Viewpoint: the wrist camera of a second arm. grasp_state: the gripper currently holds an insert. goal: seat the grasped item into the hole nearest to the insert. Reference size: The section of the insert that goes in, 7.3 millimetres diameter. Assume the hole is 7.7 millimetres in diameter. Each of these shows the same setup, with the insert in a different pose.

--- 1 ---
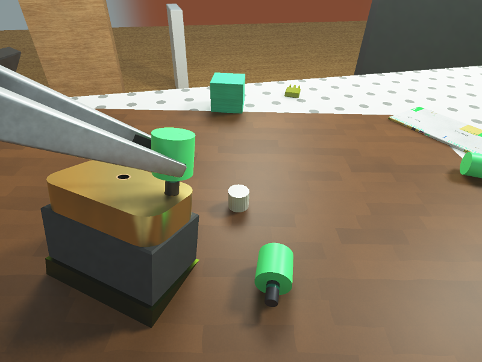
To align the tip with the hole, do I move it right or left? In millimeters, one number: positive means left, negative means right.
0
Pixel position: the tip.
(172, 192)
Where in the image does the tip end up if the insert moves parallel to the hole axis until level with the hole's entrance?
(172, 192)
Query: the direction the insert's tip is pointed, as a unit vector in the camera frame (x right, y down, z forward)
[-0.12, 0.90, 0.41]
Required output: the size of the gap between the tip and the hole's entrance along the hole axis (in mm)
0 mm

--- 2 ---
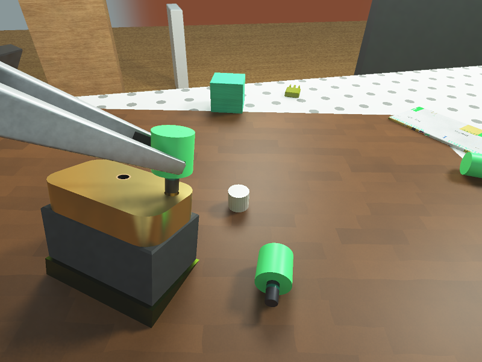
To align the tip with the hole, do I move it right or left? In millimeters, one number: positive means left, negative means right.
0
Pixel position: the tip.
(171, 190)
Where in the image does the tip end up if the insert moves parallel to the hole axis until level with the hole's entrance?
(171, 192)
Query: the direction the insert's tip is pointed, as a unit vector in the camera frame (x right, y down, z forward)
[-0.12, 0.90, 0.41]
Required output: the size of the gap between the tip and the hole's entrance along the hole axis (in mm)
1 mm

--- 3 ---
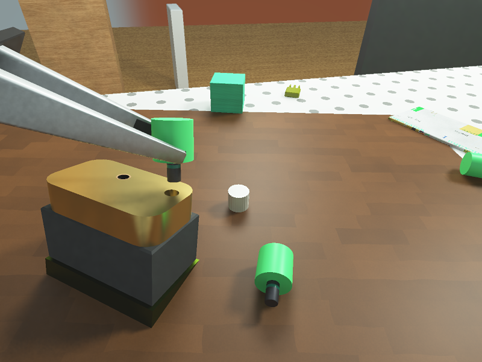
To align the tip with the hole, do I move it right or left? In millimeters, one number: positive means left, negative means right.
1
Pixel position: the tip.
(174, 180)
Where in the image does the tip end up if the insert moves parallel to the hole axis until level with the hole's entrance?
(173, 190)
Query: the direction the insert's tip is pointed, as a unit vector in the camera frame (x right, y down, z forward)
[-0.03, 0.96, 0.26]
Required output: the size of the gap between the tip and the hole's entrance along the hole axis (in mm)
6 mm

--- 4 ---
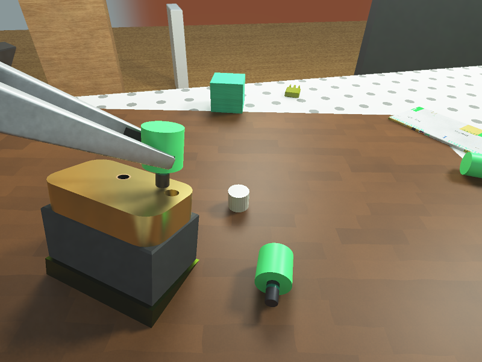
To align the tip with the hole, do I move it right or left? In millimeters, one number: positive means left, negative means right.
-5
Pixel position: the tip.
(162, 185)
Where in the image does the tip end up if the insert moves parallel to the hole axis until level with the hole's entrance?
(162, 188)
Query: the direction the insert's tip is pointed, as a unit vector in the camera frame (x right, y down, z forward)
[-0.12, 0.90, 0.41]
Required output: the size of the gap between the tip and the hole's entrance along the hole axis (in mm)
2 mm

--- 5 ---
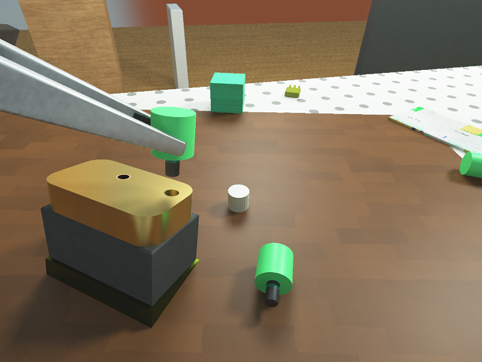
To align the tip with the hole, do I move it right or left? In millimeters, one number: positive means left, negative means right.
0
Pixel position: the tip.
(172, 174)
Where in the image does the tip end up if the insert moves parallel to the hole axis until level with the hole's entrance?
(171, 192)
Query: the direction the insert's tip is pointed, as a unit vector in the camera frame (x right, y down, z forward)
[-0.12, 0.90, 0.41]
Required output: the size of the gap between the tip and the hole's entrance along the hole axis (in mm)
11 mm

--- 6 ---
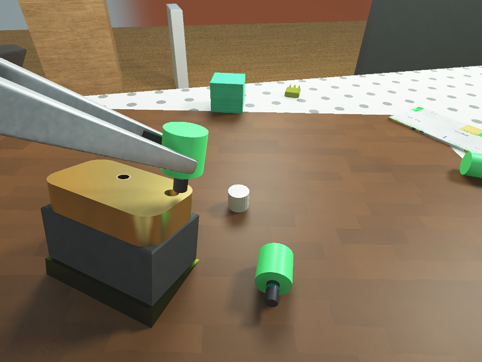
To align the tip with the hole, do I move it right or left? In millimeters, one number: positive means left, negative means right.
4
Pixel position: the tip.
(180, 189)
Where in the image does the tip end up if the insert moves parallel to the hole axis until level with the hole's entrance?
(179, 198)
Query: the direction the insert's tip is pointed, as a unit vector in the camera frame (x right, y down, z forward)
[-0.18, 0.88, 0.44]
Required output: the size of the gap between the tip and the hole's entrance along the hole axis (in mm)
5 mm

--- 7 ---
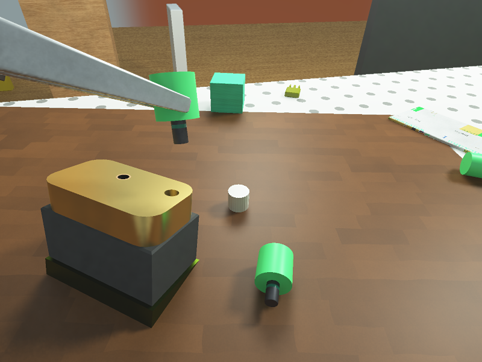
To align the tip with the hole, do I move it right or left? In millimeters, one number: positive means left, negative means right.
4
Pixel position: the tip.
(181, 143)
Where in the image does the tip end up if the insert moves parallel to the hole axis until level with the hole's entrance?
(179, 192)
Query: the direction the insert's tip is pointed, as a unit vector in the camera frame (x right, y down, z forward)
[0.08, 0.96, 0.28]
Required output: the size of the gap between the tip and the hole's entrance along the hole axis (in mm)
28 mm

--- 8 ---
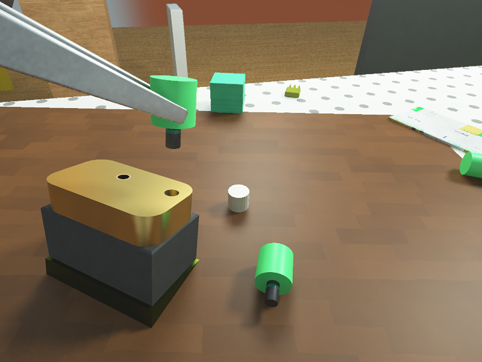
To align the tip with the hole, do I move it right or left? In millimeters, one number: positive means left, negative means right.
0
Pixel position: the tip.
(173, 146)
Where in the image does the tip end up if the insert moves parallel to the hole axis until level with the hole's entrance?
(171, 192)
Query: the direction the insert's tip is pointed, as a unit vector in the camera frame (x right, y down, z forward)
[-0.10, 0.91, 0.39]
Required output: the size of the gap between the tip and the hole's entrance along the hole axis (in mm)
26 mm
